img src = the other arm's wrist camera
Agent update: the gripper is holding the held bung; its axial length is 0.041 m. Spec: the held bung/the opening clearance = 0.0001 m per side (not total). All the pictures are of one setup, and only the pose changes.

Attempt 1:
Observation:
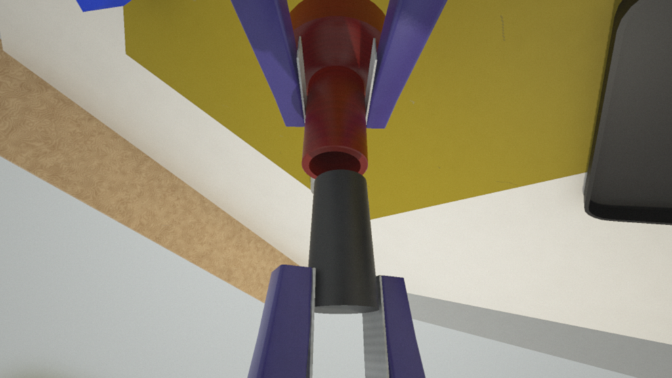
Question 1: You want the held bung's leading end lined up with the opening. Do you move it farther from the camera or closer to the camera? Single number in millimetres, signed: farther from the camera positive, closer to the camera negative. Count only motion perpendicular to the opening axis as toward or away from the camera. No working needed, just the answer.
5

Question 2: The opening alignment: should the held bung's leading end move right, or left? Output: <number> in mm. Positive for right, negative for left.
-2

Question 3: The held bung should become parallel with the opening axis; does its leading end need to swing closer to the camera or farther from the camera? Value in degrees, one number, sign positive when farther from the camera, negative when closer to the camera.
1

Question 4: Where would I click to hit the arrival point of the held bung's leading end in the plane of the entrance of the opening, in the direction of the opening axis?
[340, 159]

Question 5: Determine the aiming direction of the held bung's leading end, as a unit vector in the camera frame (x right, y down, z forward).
[0.00, -0.88, 0.48]

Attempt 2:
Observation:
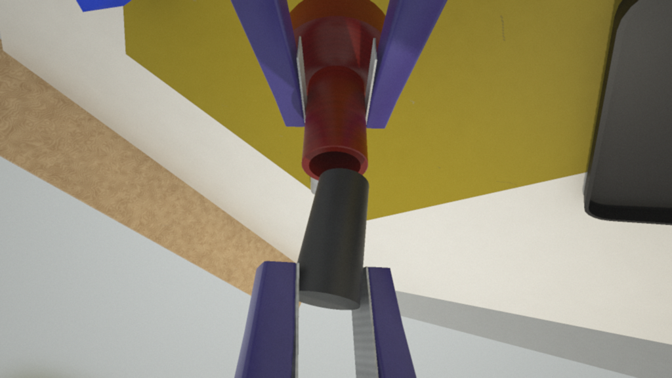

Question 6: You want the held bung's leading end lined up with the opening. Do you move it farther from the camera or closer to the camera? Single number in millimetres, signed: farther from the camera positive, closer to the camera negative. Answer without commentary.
1

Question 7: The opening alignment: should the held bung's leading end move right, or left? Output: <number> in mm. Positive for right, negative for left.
-3

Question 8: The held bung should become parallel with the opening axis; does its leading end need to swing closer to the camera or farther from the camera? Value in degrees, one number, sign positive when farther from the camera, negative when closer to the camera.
-3

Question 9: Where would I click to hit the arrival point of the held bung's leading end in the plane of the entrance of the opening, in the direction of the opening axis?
[343, 164]

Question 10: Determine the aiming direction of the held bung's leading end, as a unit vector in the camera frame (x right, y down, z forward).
[0.15, -0.83, 0.53]

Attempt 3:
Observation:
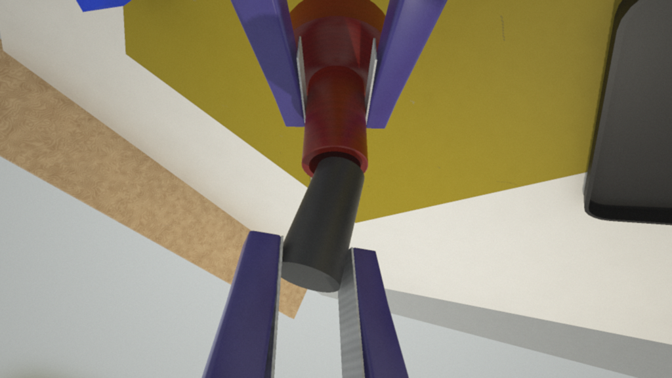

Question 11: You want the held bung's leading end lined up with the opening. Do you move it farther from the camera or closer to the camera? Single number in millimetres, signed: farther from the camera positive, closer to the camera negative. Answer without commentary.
0

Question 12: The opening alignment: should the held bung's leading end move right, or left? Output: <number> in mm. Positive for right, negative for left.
-2

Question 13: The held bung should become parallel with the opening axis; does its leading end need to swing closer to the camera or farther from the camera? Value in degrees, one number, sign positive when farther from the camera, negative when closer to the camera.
-7

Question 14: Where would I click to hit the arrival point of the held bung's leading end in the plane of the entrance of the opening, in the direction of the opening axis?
[340, 166]

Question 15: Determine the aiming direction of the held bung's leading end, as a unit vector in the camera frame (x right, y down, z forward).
[0.26, -0.78, 0.58]

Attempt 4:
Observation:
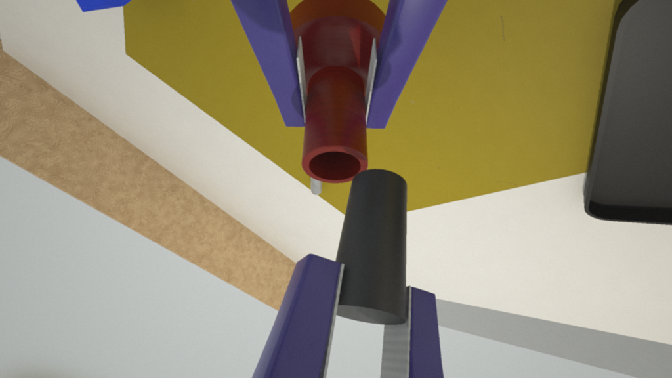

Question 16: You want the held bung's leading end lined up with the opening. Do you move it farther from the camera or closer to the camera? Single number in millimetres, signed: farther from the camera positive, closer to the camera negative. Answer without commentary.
7

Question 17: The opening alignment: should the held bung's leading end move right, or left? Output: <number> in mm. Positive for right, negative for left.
-16

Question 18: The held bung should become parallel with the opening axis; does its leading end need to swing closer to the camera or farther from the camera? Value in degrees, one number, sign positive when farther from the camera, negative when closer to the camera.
-4

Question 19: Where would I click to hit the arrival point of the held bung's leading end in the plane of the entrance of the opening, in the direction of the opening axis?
[376, 154]

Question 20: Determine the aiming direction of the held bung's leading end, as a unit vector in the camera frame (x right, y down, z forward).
[0.17, -0.83, 0.53]

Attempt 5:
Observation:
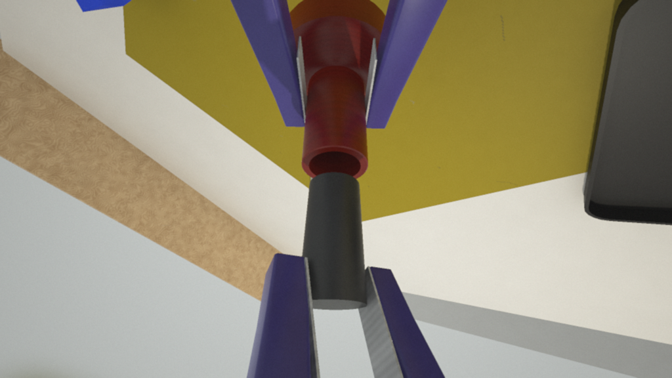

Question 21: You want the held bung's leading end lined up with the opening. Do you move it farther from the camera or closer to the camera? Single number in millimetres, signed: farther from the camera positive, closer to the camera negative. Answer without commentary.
0

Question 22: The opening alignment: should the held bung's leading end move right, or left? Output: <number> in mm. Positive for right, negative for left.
0

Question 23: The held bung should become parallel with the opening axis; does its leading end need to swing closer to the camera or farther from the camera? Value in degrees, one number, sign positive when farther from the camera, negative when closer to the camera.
0

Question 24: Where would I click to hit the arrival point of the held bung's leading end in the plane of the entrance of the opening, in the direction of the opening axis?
[334, 166]

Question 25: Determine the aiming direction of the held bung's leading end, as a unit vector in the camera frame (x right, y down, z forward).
[0.01, -0.87, 0.50]
